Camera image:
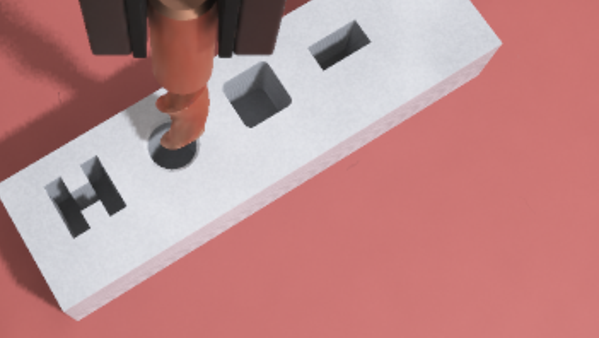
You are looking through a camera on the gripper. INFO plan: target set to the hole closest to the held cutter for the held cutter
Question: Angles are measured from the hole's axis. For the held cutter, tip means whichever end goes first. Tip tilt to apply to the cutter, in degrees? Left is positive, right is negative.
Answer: -2°
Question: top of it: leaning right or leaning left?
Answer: right
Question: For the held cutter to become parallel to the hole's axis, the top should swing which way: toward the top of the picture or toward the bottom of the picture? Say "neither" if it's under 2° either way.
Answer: neither
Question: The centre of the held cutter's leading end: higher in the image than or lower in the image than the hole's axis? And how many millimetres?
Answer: 0.6 mm higher
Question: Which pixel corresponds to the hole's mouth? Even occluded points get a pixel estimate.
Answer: (172,144)
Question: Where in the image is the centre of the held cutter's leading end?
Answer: (182,134)
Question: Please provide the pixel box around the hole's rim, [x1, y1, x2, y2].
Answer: [147, 121, 196, 168]
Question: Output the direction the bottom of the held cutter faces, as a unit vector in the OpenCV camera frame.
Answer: [0.00, 0.31, 0.95]
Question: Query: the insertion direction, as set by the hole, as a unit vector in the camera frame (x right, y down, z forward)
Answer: [0.03, 0.31, 0.95]
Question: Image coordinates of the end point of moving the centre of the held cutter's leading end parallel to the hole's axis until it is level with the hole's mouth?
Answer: (183,142)
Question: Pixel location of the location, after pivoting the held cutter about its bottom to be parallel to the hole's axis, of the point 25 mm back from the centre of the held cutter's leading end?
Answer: (178,103)
